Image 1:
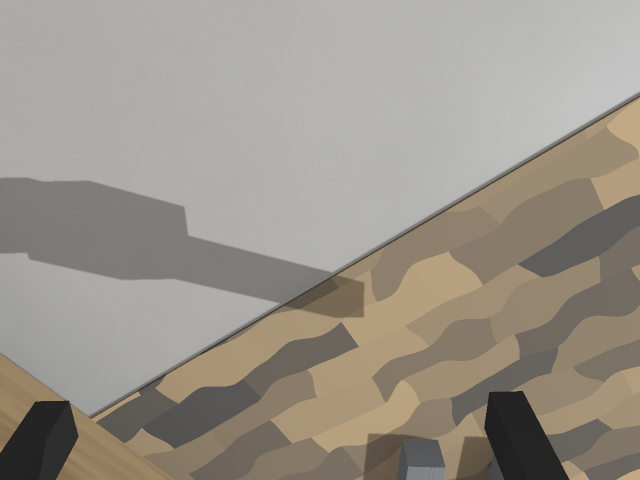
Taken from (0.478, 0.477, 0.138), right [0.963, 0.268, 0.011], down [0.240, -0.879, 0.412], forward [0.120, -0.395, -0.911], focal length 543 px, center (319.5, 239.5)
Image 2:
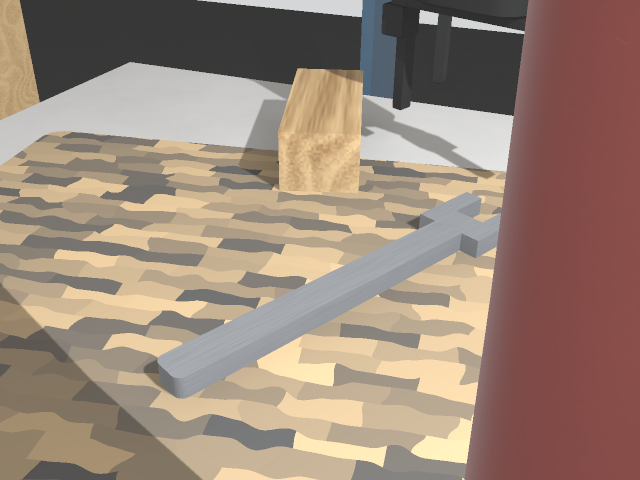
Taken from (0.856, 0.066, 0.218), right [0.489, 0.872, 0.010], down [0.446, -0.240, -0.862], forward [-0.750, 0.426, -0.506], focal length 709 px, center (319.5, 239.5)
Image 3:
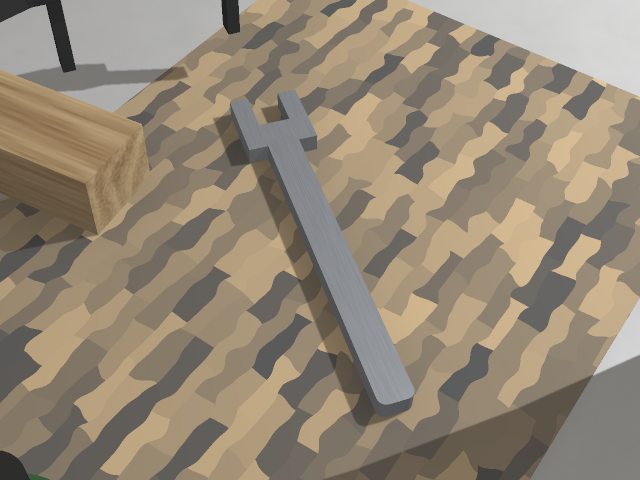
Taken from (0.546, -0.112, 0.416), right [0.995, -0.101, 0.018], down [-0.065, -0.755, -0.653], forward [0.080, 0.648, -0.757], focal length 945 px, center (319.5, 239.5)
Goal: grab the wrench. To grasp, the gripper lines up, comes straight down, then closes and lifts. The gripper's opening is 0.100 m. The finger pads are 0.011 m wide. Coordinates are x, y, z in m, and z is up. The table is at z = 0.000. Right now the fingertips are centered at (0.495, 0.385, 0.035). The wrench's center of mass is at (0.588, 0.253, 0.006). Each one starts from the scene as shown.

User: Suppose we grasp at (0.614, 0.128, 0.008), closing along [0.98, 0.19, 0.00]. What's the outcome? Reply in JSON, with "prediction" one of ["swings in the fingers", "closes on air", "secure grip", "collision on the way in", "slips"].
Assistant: {"prediction": "swings in the fingers"}

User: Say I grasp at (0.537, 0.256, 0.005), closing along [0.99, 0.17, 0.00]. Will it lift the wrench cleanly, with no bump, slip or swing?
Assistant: No.

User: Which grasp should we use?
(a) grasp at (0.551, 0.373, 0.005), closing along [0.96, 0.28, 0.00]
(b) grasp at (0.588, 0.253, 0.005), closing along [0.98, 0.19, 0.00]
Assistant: (b)

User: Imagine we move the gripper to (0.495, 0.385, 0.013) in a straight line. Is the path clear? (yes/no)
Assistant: yes

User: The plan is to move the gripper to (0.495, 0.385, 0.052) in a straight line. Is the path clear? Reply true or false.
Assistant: true

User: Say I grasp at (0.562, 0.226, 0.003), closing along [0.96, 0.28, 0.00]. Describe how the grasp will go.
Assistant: It swings in the fingers, since they grip too far from its center of mass.

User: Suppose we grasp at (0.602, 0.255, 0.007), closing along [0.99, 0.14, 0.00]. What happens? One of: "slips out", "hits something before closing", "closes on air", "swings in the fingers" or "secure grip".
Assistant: secure grip
